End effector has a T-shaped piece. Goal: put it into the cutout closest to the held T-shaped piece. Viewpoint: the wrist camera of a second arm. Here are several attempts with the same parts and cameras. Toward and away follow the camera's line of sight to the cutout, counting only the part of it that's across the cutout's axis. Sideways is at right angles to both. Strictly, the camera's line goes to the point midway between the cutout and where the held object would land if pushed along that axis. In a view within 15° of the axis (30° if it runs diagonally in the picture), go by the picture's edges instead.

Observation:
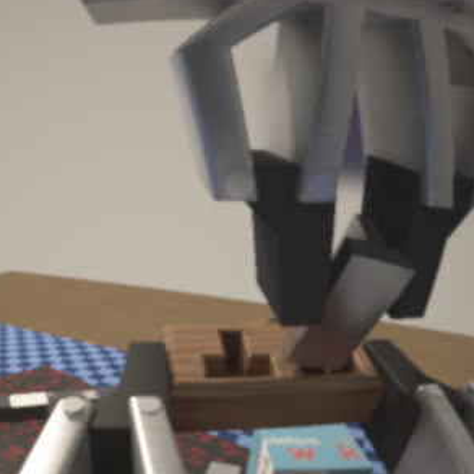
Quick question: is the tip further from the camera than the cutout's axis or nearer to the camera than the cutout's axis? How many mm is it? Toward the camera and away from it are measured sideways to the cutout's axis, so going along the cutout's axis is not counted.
3.3 mm nearer
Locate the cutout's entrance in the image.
[323, 350]

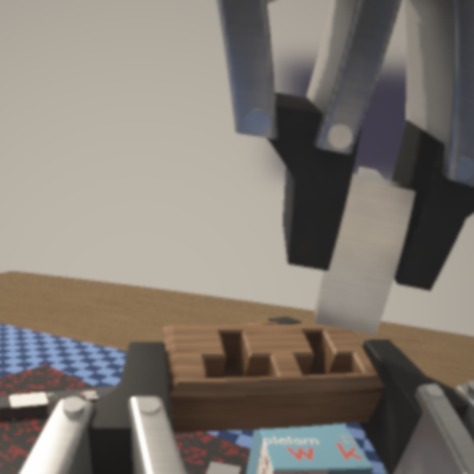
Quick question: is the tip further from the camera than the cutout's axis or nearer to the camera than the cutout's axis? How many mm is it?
1.7 mm further
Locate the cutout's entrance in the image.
[323, 350]

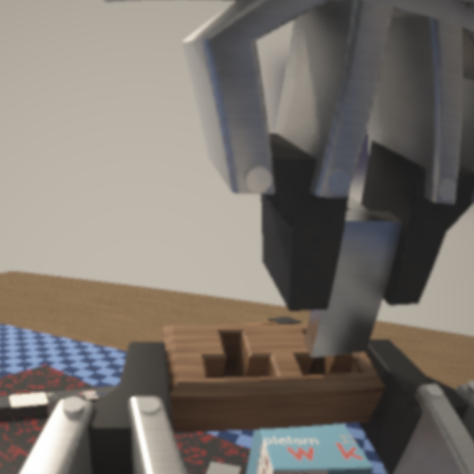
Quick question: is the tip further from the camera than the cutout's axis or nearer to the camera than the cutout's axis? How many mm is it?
0.3 mm further
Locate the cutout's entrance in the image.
[323, 350]
